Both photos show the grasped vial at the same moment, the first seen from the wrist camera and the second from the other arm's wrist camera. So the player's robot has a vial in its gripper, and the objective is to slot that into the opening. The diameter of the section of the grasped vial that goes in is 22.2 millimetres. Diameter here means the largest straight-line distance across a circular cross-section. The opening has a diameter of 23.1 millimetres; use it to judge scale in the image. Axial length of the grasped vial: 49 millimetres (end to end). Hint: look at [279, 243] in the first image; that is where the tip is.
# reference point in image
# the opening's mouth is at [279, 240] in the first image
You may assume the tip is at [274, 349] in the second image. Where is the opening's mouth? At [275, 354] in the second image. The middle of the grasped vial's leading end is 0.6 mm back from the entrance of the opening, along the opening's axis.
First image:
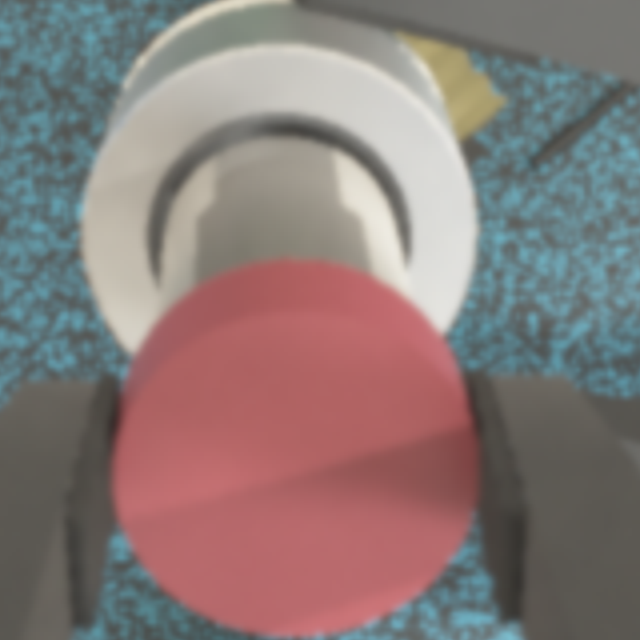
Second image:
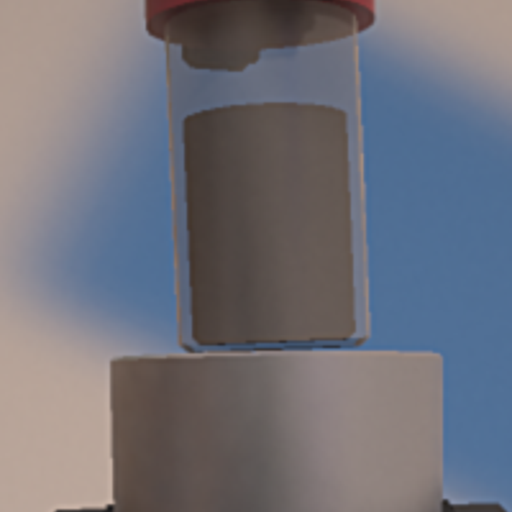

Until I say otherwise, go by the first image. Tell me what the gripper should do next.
Tilt the vial's back end 2 deg toward the viewer, pivoting on its tip. Then guide it straight in.
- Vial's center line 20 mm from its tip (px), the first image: [285, 325]
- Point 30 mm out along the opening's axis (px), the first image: [278, 355]
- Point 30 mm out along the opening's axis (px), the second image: [272, 101]
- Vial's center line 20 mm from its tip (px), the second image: [267, 178]
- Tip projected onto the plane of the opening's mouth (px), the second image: [274, 354]
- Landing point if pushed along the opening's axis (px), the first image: [279, 241]
